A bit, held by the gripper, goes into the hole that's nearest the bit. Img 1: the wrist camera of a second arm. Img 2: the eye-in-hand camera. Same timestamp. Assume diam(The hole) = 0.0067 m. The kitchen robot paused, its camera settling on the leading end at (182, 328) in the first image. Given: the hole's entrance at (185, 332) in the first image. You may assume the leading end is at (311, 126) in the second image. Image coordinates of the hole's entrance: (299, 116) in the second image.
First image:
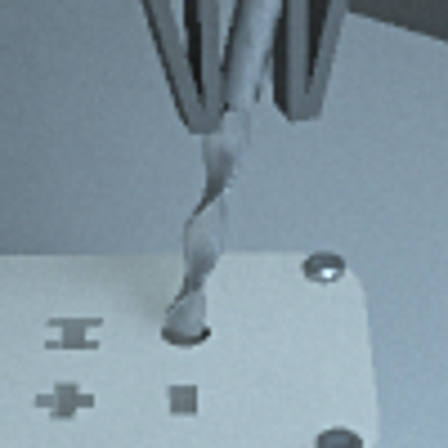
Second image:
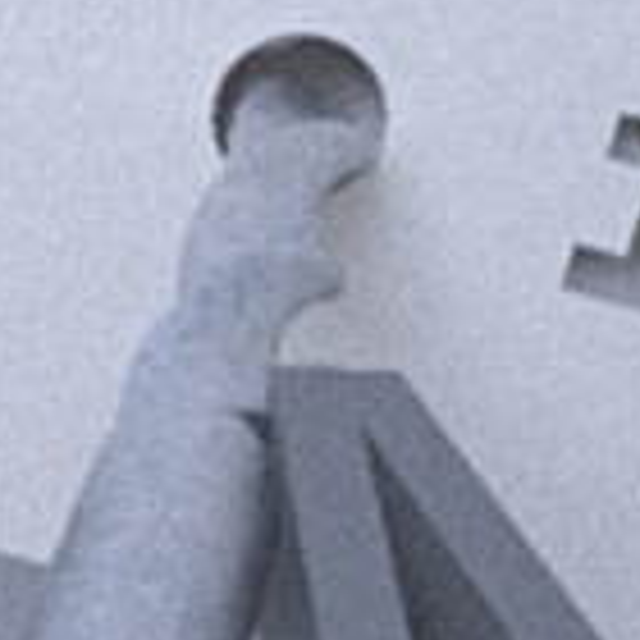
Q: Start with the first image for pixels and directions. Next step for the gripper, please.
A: Swing the bit's back end 12.4 deg left, pivoting on its leading end. Then slide it straight in.
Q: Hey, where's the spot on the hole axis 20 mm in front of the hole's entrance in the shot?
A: (181, 206)
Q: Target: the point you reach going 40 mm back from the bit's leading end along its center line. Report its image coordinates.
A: (242, 71)
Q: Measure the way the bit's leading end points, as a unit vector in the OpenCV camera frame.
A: [-0.21, 0.85, 0.49]
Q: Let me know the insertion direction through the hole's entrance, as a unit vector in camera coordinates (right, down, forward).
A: [0.00, 0.87, 0.49]
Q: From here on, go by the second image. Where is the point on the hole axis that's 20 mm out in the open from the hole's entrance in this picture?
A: (361, 340)
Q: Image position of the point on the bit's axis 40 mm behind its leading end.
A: (169, 544)
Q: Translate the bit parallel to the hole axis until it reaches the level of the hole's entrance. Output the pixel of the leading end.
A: (309, 118)
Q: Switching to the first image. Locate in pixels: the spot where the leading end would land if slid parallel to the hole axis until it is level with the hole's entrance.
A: (182, 332)
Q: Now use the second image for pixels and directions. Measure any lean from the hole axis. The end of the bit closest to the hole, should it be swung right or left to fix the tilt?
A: It should be swung left.
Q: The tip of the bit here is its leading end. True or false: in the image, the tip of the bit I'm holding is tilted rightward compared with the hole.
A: True
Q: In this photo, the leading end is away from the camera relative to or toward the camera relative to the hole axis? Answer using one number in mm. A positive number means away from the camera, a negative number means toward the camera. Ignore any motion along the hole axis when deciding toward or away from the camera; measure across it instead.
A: 0.2
